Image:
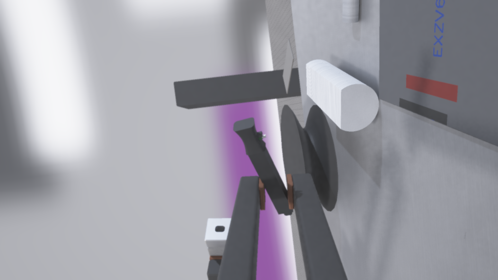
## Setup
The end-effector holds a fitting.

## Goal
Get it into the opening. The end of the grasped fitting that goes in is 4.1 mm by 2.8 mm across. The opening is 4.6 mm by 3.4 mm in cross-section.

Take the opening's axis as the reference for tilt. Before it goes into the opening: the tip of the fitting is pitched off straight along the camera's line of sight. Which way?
Toward the lens

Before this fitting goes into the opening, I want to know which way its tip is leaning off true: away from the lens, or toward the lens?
Toward the lens

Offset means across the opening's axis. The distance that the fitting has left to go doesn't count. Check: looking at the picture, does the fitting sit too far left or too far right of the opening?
Too far right

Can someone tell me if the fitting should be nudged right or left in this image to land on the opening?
It should be nudged left.
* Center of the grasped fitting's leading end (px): [288, 213]

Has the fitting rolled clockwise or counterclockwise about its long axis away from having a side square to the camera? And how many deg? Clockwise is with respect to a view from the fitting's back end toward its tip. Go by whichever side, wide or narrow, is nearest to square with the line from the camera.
Hard to tell from this view: probably between 30 degrees clockwise and 3 degrees counterclockwise. A closer look or another angle would help.
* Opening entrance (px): [220, 228]
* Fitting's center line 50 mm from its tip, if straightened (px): [286, 137]
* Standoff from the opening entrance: 1.2 mm

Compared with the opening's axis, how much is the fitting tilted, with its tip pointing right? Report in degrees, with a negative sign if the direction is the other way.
15

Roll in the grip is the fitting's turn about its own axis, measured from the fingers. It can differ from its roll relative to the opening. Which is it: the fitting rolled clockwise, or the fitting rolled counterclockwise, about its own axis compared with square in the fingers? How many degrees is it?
Can't tell exactly from this view: probably between 27 degrees clockwise and 6 degrees counterclockwise. A closer look or another angle would help.

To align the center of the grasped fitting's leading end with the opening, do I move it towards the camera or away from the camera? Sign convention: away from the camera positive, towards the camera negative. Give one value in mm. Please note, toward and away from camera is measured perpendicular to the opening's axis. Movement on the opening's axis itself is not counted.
-2.6

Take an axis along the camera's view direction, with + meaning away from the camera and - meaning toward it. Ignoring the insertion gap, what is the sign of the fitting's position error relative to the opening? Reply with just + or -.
+

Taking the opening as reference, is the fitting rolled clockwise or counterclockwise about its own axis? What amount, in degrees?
Hard to tell from this view: probably between 17 degrees clockwise and 15 degrees counterclockwise. A closer look or another angle would help.
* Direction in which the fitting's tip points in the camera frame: [0.35, 0.69, 0.63]
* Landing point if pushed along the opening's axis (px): [288, 214]
